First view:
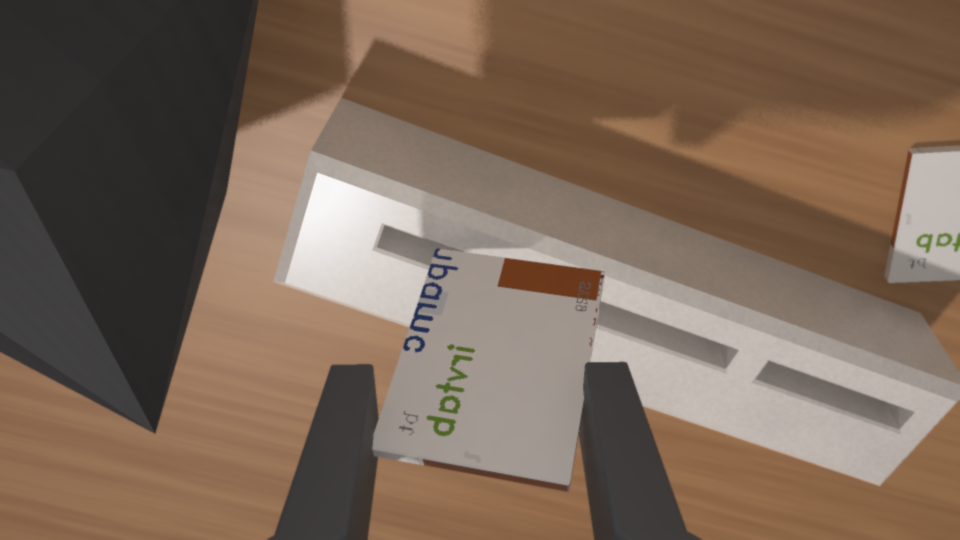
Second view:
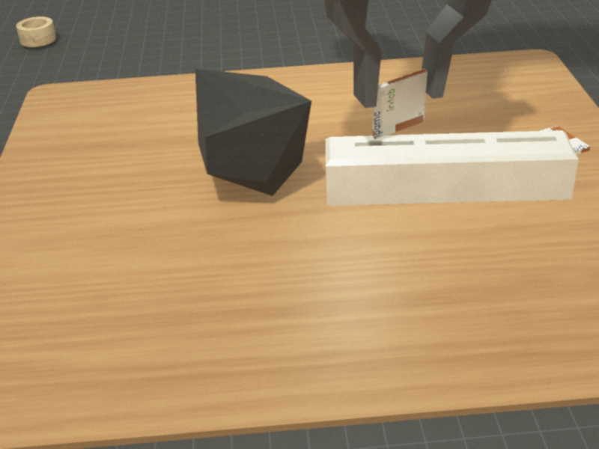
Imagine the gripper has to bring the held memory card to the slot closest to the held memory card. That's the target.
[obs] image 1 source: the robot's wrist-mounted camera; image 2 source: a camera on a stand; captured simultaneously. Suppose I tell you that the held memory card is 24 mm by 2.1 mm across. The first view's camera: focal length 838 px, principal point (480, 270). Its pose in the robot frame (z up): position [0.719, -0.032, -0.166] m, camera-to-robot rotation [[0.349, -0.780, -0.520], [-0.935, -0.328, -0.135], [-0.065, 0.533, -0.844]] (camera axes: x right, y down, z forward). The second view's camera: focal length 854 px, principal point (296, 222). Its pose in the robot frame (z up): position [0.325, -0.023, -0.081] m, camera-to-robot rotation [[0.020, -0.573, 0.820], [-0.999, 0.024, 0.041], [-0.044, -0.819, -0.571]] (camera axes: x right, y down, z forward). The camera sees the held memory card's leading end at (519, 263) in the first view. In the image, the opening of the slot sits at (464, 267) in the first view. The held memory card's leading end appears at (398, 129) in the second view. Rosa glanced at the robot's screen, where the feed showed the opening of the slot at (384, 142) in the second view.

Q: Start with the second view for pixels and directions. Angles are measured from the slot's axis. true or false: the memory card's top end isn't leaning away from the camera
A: true
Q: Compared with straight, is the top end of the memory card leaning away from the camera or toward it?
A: Toward
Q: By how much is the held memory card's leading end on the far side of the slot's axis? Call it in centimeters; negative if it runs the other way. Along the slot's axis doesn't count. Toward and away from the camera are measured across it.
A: +0.63
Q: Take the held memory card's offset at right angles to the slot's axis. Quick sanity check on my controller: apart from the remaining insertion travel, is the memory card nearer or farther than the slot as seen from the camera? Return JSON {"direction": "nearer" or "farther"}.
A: {"direction": "farther"}
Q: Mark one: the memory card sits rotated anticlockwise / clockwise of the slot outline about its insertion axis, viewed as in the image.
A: anticlockwise
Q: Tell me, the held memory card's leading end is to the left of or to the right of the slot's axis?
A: right
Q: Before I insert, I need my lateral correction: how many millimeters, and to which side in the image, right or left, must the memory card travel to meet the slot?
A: 6.0 mm, left
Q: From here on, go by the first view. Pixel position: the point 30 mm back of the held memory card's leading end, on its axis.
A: (471, 454)
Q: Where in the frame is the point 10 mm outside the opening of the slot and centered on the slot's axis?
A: (458, 306)
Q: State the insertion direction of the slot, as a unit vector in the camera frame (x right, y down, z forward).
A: [0.07, -0.53, 0.84]
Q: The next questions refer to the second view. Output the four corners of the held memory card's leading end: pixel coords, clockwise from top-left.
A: (372, 136), (422, 119), (424, 122), (374, 139)
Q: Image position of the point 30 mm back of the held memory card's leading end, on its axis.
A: (399, 82)
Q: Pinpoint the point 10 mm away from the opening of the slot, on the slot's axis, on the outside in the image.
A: (384, 122)
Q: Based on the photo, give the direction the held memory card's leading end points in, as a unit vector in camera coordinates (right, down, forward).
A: [0.08, 0.56, 0.82]
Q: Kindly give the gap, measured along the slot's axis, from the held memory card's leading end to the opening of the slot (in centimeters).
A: 0.34 cm
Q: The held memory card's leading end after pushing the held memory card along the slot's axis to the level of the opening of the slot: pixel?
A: (398, 136)
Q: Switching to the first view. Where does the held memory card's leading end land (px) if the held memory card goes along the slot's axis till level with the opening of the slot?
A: (519, 250)
